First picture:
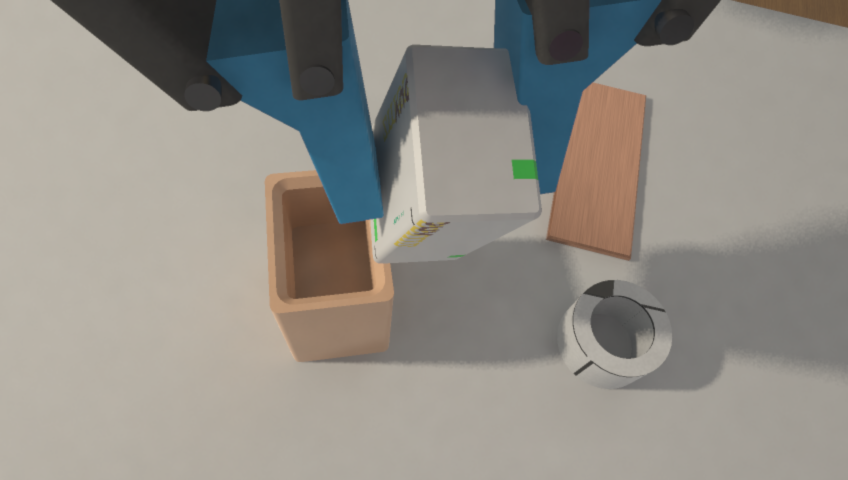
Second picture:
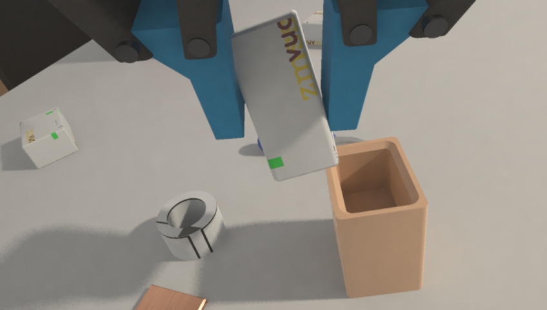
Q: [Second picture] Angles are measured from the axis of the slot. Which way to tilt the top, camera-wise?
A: Toward the camera.

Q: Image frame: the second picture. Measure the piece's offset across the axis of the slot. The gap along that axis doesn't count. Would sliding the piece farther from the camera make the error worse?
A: No

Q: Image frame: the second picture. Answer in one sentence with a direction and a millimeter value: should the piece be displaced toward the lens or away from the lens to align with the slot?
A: It should be displaced 1.8 mm away from the lens.

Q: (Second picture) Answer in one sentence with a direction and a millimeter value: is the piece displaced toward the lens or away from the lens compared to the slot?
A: It is displaced 1.8 mm toward the lens.

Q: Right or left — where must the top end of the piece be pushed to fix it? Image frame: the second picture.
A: It must be pushed to the right.

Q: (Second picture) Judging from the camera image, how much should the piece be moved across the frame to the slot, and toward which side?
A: 18.8 mm toward the right

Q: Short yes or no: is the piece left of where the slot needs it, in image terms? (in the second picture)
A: Yes

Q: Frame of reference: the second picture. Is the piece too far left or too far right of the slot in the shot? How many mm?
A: Left, 18.8 mm
